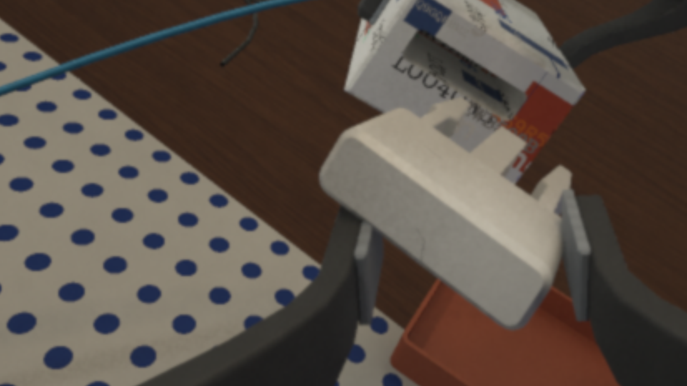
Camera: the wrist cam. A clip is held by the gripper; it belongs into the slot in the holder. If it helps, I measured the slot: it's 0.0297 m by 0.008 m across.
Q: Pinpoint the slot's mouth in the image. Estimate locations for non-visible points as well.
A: [465, 76]
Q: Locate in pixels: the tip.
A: [505, 149]
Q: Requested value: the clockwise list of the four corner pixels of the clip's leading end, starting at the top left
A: [459, 96], [572, 173], [552, 204], [441, 126]
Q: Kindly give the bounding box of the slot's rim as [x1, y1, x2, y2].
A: [399, 26, 529, 123]
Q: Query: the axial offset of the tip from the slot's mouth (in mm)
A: 23.1
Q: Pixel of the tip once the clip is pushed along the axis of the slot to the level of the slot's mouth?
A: [491, 101]
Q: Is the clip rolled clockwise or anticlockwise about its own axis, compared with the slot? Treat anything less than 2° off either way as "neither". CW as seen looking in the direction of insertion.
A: anticlockwise
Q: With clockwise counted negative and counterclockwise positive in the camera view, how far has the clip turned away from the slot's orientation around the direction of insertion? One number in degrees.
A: +4°
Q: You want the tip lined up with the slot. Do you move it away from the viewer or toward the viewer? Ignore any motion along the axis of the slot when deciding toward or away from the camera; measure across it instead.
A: toward
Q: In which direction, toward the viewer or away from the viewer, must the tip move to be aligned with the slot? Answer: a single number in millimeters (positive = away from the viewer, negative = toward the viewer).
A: -7.5
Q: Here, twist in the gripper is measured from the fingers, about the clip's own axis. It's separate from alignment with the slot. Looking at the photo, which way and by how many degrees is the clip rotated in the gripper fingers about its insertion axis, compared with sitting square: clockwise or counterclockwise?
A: clockwise, 33°
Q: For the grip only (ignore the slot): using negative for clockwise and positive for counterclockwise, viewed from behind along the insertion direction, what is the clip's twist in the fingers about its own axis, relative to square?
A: -33°
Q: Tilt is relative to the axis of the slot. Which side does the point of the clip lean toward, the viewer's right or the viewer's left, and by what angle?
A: The viewer's right, 15°
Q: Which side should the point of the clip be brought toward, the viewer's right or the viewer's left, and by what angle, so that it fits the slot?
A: The viewer's left, 15°
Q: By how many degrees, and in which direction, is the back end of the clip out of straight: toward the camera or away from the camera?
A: 19°, toward the camera
